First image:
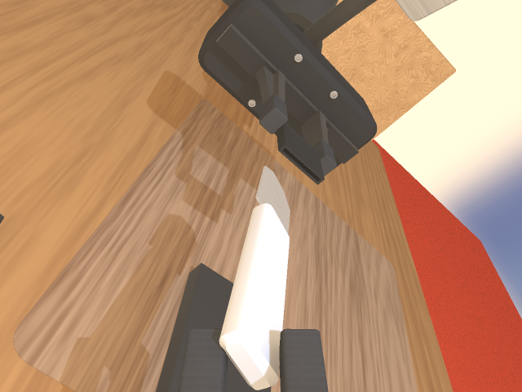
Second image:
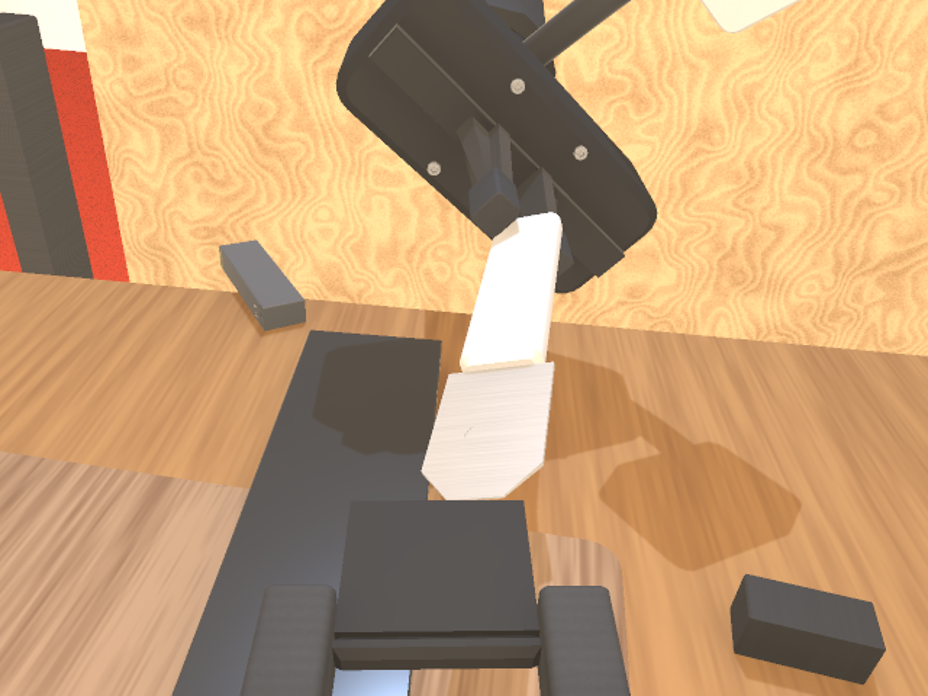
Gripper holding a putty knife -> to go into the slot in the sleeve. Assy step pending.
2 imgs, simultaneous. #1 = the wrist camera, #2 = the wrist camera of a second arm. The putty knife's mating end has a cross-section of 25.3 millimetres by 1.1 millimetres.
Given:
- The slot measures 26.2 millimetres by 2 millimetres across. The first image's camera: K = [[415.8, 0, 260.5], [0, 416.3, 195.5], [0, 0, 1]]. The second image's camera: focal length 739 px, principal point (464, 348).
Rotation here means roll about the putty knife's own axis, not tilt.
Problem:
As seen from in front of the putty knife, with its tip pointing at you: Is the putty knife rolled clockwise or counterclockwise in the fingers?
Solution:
Clockwise
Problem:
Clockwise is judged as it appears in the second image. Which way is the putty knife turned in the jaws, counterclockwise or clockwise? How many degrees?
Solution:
28 deg clockwise
